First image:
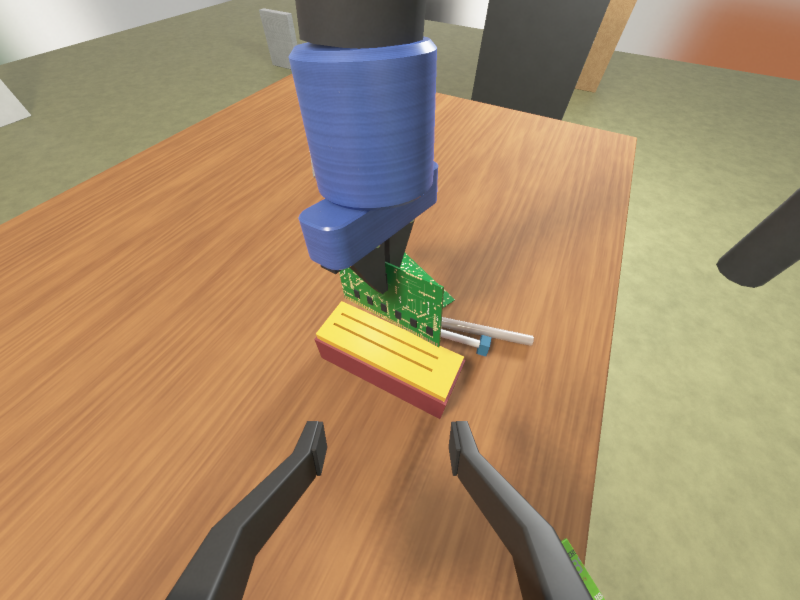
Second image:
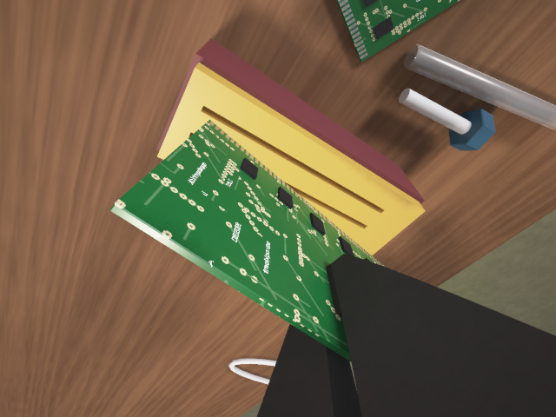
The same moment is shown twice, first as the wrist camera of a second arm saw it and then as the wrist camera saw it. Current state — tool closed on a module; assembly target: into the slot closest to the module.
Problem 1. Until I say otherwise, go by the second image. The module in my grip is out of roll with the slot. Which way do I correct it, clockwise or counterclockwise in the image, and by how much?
Counterclockwise, by 9°.
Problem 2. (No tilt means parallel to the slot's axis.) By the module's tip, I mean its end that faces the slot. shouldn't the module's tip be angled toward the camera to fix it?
yes
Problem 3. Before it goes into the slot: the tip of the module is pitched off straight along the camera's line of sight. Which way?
Away from the lens
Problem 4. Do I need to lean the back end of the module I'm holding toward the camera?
No.
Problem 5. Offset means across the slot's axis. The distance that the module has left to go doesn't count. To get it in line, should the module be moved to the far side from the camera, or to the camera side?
To the camera side, 2.5 mm.
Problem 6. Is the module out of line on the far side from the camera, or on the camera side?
On the far side from the camera, 2.5 mm.
